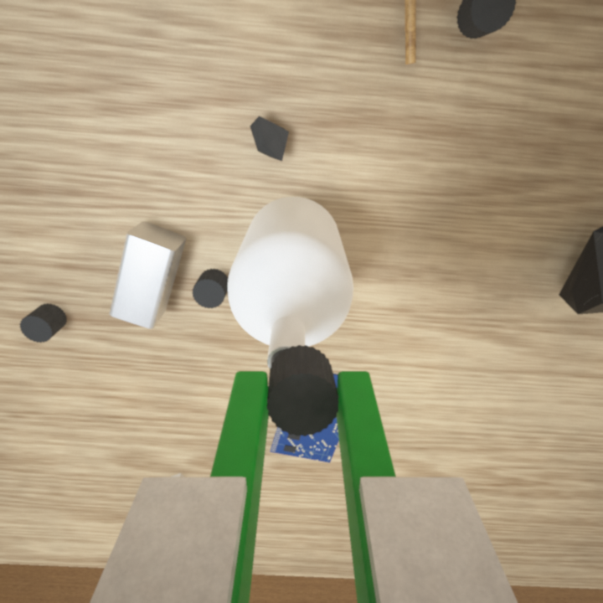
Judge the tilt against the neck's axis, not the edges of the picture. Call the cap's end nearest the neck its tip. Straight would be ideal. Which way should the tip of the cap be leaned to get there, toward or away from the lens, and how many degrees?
Toward the lens, 8.2°
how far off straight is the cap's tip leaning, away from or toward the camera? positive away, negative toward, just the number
+8.2°
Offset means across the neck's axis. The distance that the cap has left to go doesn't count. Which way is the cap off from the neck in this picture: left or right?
right
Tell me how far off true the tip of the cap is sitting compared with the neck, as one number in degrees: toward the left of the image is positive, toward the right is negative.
1.8°
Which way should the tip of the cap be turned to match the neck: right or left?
Right
